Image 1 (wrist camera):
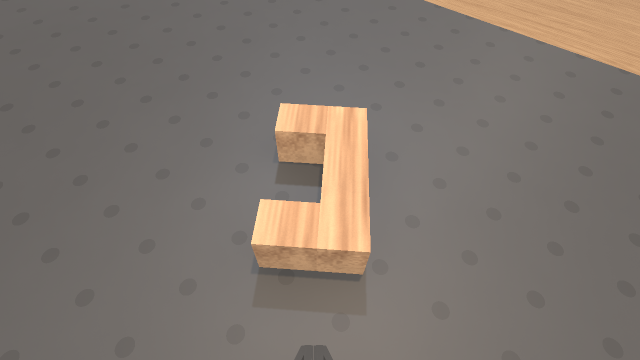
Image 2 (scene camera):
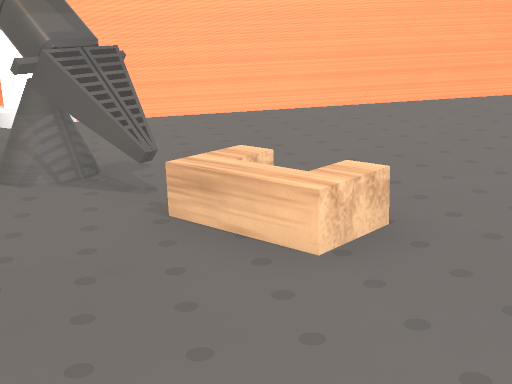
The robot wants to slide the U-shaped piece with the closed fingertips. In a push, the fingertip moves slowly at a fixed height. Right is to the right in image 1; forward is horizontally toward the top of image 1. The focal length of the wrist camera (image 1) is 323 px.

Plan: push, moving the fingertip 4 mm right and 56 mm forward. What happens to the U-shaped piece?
It slides along with almost no turn.

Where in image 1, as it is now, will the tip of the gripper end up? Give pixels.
[321, 239]

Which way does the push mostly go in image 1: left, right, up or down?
up

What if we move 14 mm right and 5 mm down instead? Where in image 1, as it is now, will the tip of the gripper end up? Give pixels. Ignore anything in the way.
[343, 356]
